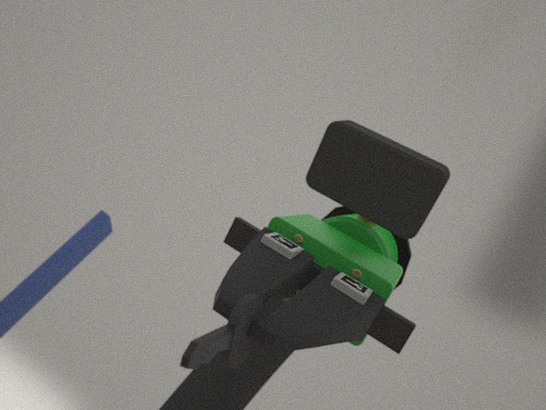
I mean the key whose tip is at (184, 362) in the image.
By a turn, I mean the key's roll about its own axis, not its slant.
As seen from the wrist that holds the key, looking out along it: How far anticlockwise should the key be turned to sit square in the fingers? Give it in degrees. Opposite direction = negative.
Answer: +14.9
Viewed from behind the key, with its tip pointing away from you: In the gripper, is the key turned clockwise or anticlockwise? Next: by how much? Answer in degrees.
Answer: 14.9° clockwise
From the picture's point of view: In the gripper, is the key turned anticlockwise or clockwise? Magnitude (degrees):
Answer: 14.9° anticlockwise
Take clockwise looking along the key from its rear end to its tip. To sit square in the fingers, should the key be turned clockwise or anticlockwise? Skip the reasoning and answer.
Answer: Anticlockwise
